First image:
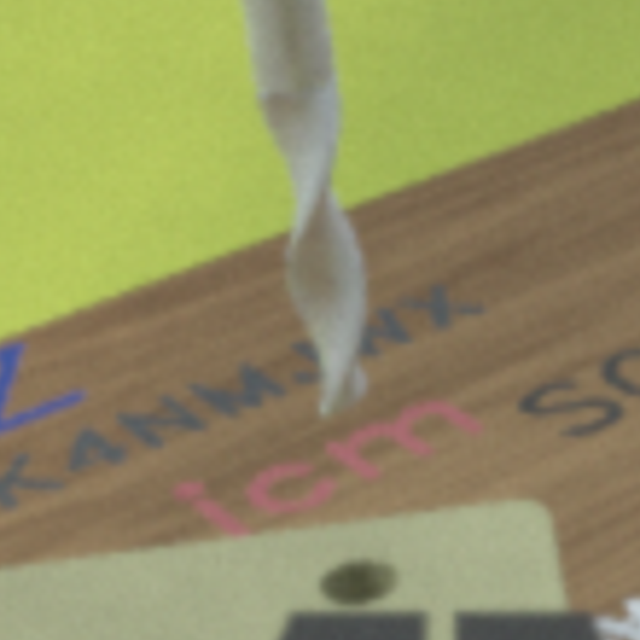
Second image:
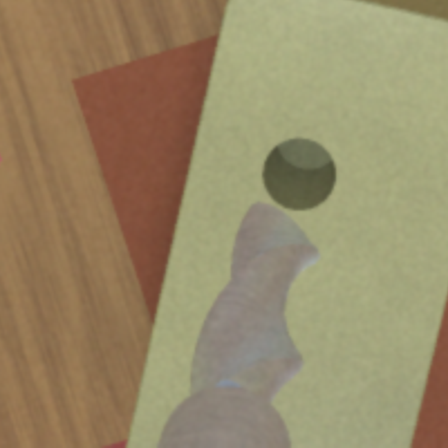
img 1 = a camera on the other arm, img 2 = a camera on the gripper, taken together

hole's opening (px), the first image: (359, 582)
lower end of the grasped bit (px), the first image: (343, 396)
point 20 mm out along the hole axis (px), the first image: (337, 442)
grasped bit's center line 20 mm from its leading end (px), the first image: (320, 245)
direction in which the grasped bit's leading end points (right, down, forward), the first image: [0.11, 0.90, 0.43]
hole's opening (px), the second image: (299, 174)
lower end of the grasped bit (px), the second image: (281, 233)
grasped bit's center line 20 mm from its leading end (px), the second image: (259, 316)
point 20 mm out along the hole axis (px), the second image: (285, 229)
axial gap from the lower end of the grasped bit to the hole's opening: 25.8 mm
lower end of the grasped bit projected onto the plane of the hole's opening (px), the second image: (299, 162)
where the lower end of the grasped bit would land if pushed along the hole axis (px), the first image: (371, 579)
